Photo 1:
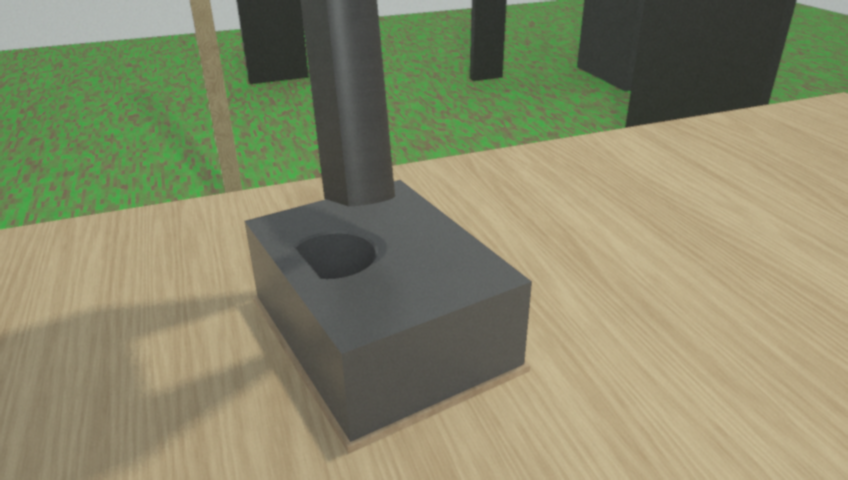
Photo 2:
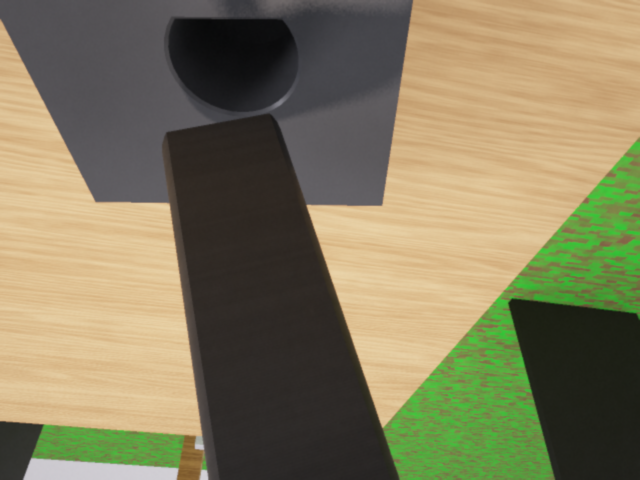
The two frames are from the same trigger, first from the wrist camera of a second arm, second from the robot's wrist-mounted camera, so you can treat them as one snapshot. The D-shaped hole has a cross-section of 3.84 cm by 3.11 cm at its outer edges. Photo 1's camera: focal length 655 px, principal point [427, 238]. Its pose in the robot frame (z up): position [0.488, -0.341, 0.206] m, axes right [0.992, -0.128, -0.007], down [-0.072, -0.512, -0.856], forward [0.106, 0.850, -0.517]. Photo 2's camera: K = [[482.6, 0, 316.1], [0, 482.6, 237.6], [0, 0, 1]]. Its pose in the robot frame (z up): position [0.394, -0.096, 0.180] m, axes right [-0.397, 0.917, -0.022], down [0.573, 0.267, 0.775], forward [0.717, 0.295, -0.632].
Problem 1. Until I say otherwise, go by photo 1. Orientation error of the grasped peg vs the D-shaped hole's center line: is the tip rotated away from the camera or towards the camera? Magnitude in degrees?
18 deg towards
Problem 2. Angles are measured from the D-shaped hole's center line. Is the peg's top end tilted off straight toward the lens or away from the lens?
Away from the lens, 18 degrees.
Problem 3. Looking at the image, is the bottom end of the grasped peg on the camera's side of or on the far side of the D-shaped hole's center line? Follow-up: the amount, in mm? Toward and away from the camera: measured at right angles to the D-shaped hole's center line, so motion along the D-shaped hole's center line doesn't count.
3.7 mm to the far side
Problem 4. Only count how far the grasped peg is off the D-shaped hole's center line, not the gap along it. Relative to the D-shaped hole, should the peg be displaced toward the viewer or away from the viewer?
Toward the viewer
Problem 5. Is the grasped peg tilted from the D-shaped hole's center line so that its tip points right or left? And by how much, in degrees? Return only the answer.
2 deg right
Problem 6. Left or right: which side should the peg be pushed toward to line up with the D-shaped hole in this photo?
left
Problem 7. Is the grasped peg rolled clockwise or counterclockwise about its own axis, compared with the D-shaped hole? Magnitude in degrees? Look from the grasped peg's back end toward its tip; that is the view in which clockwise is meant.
0 deg
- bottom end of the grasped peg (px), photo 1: [356, 199]
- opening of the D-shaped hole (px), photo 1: [332, 253]
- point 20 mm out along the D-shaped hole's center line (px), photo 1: [328, 214]
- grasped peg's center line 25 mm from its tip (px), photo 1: [350, 141]
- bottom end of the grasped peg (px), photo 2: [224, 148]
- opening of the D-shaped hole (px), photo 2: [233, 60]
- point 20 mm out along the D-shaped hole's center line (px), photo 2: [224, 100]
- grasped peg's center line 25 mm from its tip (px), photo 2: [240, 216]
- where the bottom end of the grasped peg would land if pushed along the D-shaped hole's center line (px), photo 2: [235, 97]
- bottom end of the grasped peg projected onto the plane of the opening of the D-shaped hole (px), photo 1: [359, 246]
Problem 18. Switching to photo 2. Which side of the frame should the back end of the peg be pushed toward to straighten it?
Left
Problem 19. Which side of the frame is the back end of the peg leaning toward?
Right
